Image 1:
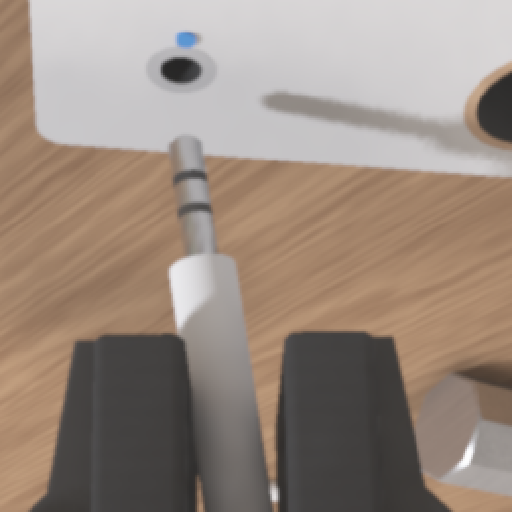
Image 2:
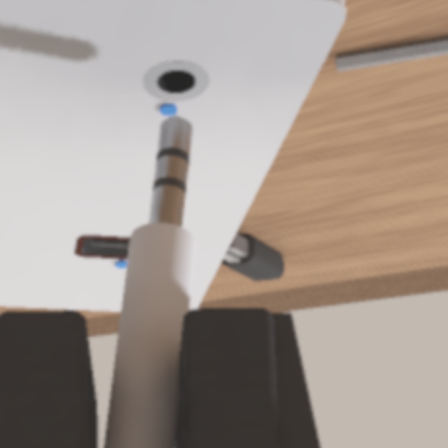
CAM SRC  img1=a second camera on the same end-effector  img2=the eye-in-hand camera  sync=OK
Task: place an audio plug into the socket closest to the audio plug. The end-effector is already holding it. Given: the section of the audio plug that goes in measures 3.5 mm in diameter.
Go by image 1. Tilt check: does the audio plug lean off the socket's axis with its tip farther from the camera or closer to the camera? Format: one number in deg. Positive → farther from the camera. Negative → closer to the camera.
-3
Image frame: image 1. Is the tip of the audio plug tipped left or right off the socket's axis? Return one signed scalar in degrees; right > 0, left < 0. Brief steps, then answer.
Tip at [184, 141]
30 mm back along its center line: [225, 421]
If it were straight, that would be at [185, 418]
The difference has a component of 40.3 px right
At about 10.36 px/mm, that's 40.3 / 10.36 = 3.9 mm
Its back end leans asin(3.9 / 30) = 7° that way, so its tip points left
Final answer: -7
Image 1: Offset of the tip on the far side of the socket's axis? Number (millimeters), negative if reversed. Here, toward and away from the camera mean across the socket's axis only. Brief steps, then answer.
Image 1: tip at [184, 141], socket at [181, 70]
Image 2: tip at [177, 123], socket at [176, 81]
Let g be the gap along the axis, d the offset away from image 1's camera, and s the offset to the right in image 1
s ≈ 0.3 mm
In image 1 it looks 6.8 mm out along the axis: 0.8 g + 0.6 d = 6.8
In image 2 it looks 4.1 mm out along the axis: 0.82 g - 0.57 d - 0.06 s = 4.1
Solving: g = 6.7 mm, d = 2.4 mm
Final answer: 2.4
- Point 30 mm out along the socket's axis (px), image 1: [182, 343]
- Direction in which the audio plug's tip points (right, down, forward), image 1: [-0.15, -0.97, 0.18]
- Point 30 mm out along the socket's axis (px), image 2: [184, 340]
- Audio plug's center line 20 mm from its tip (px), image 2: [157, 293]
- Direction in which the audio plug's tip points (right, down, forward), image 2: [0.10, -0.95, 0.31]
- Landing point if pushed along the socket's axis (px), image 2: [175, 68]
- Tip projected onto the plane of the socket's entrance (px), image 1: [184, 84]
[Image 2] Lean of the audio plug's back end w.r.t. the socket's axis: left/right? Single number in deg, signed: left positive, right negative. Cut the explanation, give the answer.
7
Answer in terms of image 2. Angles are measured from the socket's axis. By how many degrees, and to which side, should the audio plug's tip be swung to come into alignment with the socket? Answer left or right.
7 degrees, left
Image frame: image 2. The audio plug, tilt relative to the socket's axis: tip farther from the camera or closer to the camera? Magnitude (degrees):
4° farther
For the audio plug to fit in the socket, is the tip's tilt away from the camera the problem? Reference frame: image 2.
Yes
